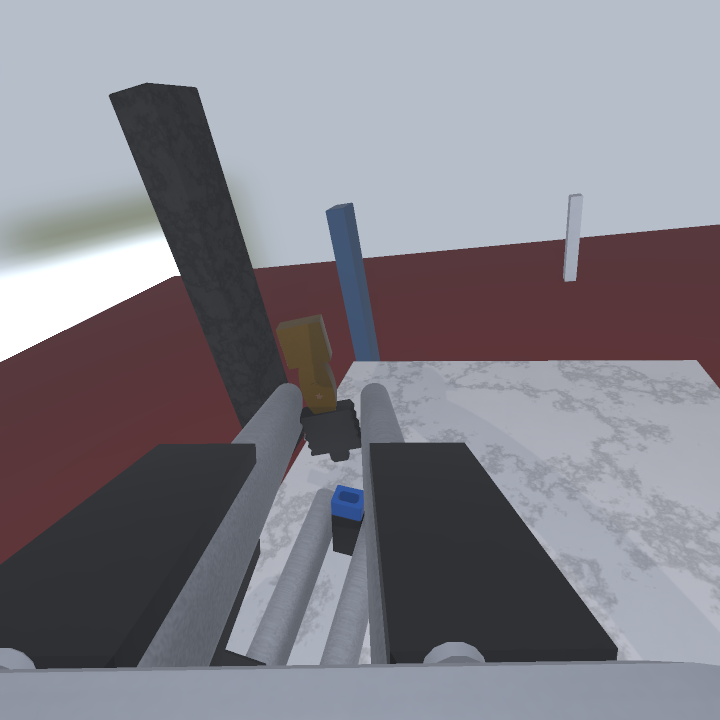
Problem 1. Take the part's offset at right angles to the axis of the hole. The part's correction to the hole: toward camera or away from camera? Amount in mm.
Toward camera, 2 mm.
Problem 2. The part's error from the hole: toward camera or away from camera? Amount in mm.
Away from camera, 2 mm.
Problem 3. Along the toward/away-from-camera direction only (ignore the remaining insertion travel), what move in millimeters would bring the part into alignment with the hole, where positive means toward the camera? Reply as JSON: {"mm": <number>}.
{"mm": 2}
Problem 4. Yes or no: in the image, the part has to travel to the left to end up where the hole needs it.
No
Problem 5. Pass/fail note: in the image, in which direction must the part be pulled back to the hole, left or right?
Right
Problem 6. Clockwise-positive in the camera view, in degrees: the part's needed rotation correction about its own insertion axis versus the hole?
15°
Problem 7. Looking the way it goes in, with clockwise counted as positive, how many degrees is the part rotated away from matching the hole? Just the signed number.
-15
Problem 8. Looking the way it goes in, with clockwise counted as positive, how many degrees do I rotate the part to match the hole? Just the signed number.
+15
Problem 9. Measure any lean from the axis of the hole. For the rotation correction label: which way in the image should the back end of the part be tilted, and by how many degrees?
Right, 13°
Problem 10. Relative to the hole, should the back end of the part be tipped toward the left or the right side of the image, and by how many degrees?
Toward the right side, 13 degrees
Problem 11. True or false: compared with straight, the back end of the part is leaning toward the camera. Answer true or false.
false
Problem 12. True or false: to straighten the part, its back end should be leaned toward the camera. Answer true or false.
true
